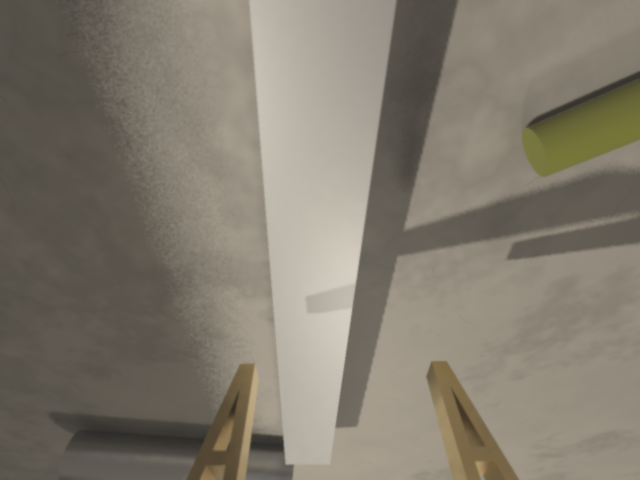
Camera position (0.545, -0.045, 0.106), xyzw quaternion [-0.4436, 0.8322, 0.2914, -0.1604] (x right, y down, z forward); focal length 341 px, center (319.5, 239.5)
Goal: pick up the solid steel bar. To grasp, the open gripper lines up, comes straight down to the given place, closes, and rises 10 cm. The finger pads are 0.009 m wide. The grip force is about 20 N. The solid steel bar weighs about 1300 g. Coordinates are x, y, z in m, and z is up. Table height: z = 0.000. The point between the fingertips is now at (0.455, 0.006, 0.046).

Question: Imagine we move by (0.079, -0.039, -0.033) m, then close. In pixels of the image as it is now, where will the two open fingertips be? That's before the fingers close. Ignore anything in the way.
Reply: (184, 48) and (418, 45)

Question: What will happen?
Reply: It swings in the fingers, since they grip too far from its center of mass.

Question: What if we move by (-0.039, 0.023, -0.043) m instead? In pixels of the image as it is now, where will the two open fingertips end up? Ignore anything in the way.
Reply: (283, 341) and (394, 339)

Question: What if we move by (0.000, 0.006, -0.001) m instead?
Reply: (244, 374) and (412, 372)

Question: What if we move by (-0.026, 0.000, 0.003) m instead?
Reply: (303, 412) and (459, 410)

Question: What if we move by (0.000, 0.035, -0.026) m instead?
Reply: (200, 340) and (333, 338)

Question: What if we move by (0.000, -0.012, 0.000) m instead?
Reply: (286, 359) and (464, 357)

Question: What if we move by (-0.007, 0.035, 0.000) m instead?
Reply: (198, 408) and (348, 406)

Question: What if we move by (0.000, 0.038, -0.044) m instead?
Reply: (207, 308) and (327, 306)
